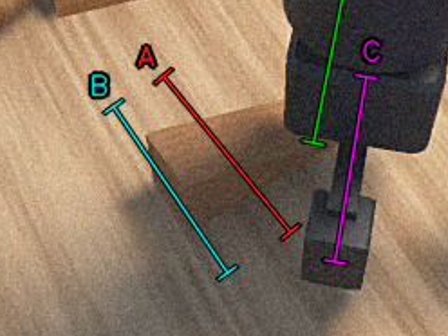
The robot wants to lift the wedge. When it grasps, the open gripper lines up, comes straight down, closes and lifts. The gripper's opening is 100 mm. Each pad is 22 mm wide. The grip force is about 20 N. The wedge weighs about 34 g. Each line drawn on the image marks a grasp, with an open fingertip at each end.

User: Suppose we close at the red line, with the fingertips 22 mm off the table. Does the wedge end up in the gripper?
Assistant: Yes
